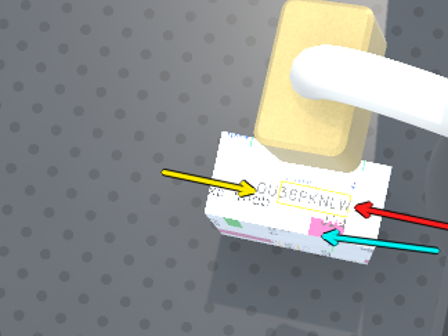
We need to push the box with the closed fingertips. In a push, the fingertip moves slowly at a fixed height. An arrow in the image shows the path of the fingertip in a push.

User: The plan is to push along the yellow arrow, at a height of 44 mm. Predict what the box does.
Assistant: It slides along with almost no turn.
